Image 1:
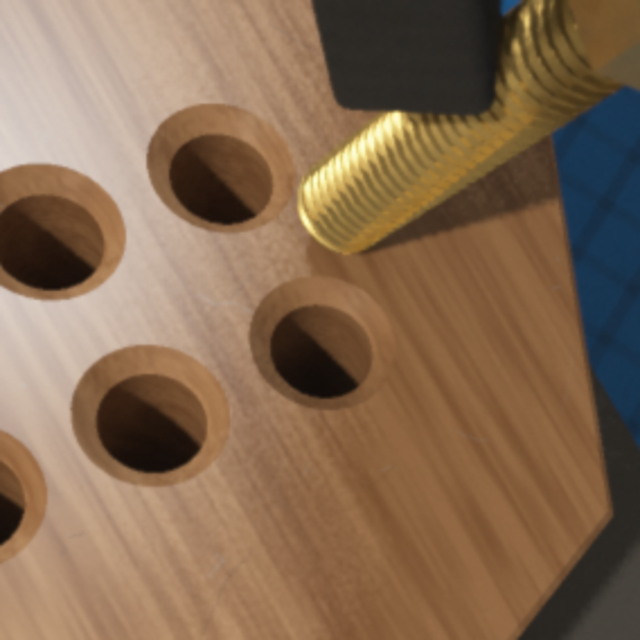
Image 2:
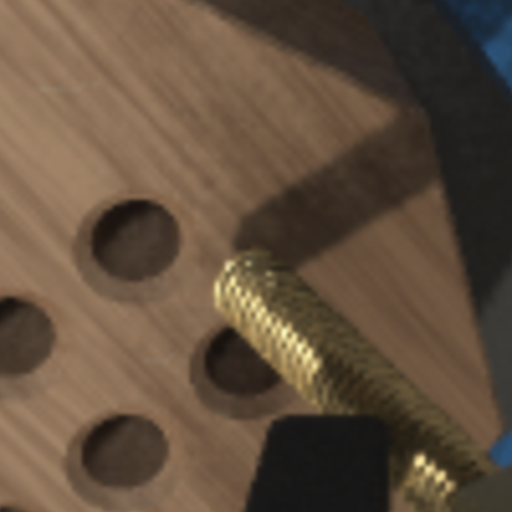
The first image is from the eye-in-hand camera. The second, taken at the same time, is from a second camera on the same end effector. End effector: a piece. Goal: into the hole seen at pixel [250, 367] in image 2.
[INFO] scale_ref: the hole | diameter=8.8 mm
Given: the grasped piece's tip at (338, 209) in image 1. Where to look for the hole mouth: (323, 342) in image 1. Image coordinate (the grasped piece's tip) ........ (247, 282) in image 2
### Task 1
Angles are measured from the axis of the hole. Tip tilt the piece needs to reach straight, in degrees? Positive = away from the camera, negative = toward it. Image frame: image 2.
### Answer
+12°
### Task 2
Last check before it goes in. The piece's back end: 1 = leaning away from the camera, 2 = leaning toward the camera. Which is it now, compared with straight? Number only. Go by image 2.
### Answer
1
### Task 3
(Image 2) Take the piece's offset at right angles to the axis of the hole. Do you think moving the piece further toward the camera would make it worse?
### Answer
Yes
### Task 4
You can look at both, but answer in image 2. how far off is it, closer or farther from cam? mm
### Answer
closer, 11 mm
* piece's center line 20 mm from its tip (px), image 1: (455, 126)
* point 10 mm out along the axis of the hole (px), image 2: (264, 415)
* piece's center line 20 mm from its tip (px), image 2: (354, 387)
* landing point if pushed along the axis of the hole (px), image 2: (243, 269)
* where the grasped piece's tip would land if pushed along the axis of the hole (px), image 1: (334, 227)
